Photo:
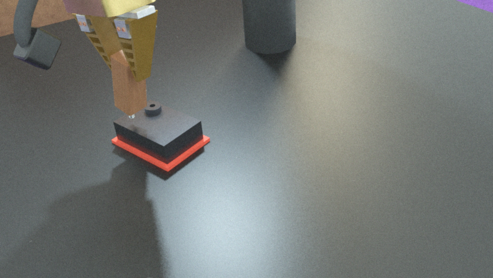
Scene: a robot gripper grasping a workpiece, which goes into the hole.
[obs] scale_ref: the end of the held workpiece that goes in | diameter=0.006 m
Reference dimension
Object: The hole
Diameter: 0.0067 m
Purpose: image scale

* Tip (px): [131, 116]
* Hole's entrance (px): [152, 105]
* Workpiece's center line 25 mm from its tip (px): [130, 99]
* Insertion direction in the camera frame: [0.06, 0.81, 0.58]
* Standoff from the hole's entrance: 0.1 cm
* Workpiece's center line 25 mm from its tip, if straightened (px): [127, 97]
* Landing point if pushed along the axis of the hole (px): [131, 117]
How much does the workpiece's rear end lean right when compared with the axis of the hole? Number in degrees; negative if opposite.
7
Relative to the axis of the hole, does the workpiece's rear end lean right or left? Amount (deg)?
7 degrees right
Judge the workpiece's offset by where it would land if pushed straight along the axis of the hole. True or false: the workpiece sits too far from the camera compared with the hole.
False
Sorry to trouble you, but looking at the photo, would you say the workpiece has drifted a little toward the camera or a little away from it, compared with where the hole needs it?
toward
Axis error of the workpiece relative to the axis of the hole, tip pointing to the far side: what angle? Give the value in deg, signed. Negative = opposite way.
11
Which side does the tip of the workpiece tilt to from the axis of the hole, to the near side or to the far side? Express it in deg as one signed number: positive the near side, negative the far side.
-11
